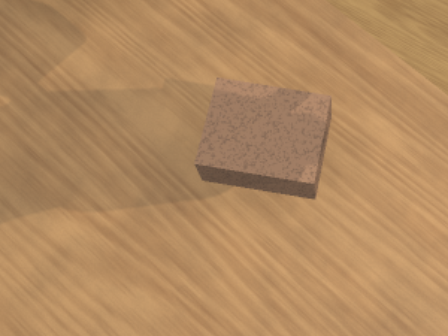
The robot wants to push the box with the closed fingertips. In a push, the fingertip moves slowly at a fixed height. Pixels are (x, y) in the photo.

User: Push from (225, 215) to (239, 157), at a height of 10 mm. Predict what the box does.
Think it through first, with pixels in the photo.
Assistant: In the photo, it goes mostly up.
The center of mass is at (266, 138). Projected to the push's height, it's at (267, 142).
The push's line passes left of the center of mass.
Pushing up, left of the center of mass, turns it clockwise.
Answer: It slides, and turns clockwise by about 25° (seen from above).
